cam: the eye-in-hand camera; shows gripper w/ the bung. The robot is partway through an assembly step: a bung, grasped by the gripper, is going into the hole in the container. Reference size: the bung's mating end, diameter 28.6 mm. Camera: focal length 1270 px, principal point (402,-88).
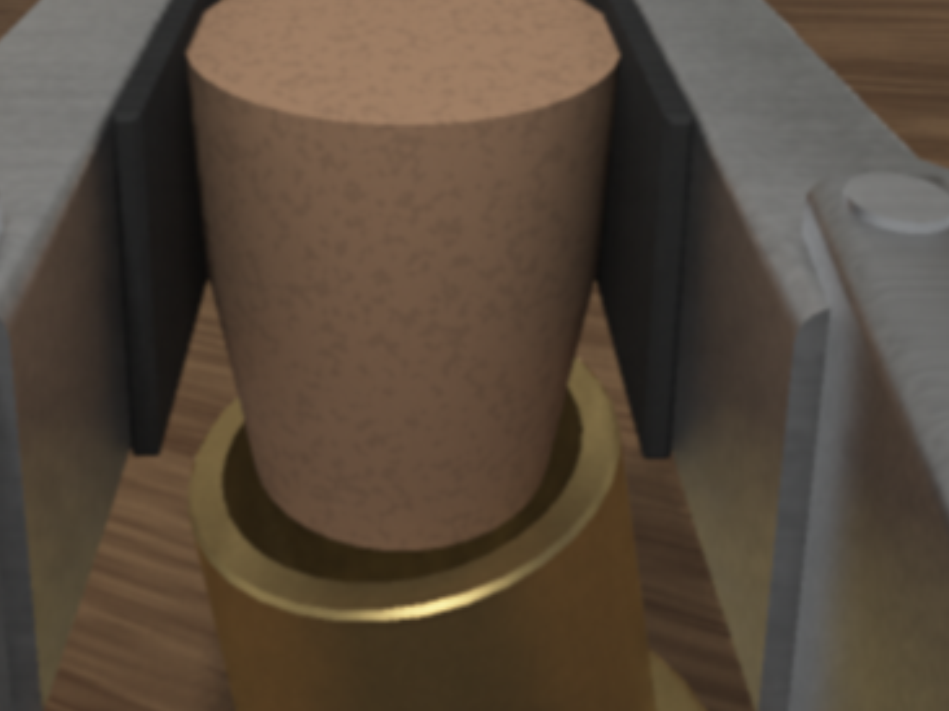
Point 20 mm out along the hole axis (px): (359,217)
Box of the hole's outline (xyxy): [221, 333, 582, 583]
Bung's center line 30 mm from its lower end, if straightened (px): (335,85)
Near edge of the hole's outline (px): (426,576)
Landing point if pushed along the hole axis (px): (405,462)
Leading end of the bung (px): (401,441)
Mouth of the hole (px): (401,441)
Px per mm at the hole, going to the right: 12.6
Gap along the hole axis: 2.0 mm
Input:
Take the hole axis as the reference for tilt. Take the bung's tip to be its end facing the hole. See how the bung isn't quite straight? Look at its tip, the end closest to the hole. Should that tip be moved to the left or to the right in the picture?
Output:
Right
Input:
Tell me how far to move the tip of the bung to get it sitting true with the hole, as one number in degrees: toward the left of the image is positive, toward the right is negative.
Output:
-9.2°
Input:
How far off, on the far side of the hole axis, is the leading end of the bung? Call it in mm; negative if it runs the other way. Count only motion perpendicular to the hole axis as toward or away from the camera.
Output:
-2.6
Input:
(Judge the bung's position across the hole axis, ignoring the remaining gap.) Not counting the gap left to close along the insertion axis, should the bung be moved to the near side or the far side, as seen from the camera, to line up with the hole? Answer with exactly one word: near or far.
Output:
far
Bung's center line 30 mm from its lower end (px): (402,80)
